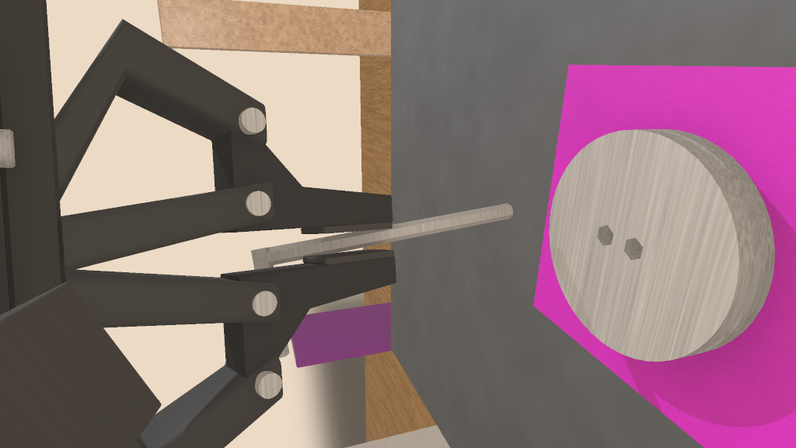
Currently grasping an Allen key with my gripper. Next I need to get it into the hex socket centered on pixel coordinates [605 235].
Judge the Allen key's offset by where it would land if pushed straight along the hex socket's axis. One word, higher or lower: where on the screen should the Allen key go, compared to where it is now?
lower
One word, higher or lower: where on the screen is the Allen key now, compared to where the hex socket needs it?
higher
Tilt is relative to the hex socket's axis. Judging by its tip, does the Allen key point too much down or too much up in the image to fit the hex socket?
up
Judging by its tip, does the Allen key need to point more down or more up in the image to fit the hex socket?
down
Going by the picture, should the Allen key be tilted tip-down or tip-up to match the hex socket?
tip-down
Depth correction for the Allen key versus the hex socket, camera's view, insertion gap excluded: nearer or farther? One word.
nearer
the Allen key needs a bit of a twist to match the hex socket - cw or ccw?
cw
